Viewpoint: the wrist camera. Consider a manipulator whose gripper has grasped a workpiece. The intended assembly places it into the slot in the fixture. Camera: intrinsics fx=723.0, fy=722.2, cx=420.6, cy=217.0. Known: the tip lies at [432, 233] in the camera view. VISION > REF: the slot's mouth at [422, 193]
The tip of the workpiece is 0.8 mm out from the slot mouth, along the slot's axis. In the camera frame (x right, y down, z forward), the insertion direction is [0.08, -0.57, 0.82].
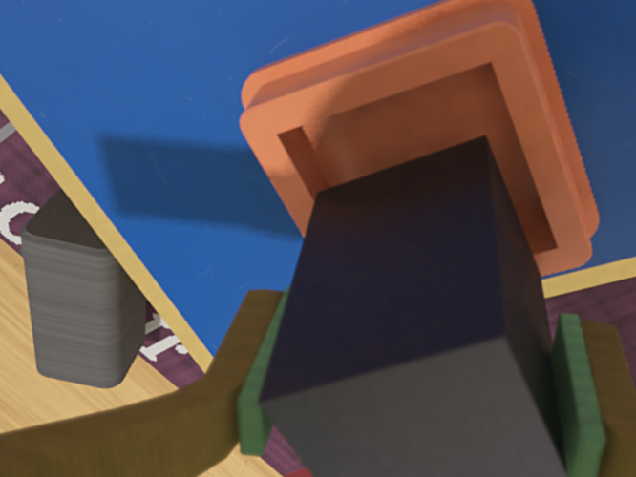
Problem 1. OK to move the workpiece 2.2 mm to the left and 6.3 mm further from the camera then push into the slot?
No. That move goes the wrong way. Swing the workpiece's rear end 3° to the left, pivoting on its tip. Move the workpiece 2.2 mm to the left and 6.3 mm nearer to the camera. Then push it straight in.
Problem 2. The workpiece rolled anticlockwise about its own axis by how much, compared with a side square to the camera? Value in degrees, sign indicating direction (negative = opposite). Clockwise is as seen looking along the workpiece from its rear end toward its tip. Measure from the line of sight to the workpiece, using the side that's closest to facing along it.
+23
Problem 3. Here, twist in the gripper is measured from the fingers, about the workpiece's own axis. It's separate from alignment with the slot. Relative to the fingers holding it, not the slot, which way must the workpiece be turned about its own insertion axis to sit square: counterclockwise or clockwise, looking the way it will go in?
Clockwise
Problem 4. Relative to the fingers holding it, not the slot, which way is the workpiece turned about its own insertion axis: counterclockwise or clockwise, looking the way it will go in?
Counterclockwise
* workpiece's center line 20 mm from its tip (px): [429, 325]
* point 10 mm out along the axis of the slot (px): [416, 234]
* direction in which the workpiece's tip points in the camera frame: [0.03, -0.55, 0.83]
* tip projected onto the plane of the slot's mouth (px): [432, 230]
